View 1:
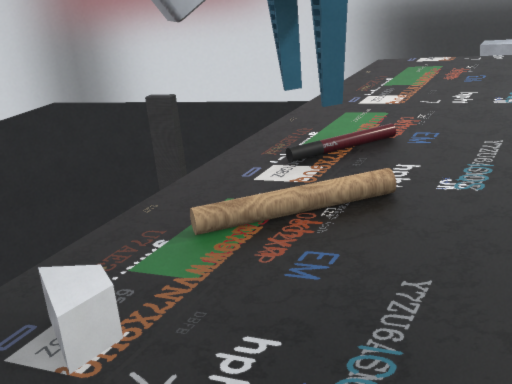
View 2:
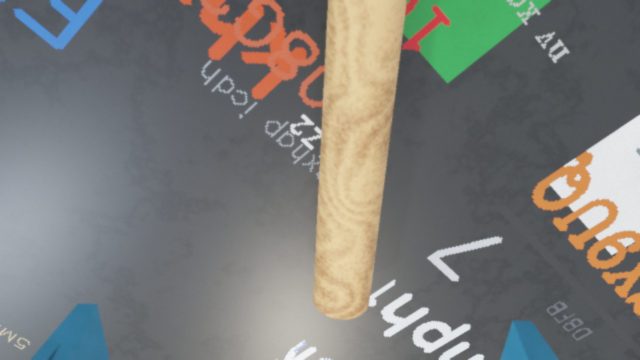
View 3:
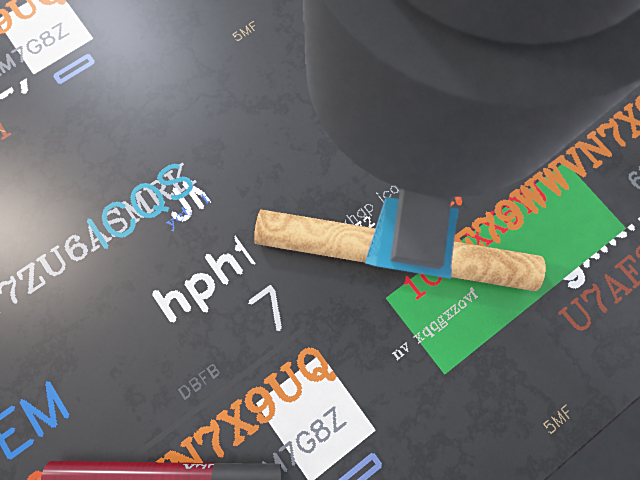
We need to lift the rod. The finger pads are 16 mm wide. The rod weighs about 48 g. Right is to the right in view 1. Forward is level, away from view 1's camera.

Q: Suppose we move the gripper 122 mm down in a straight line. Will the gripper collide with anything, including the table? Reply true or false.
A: true
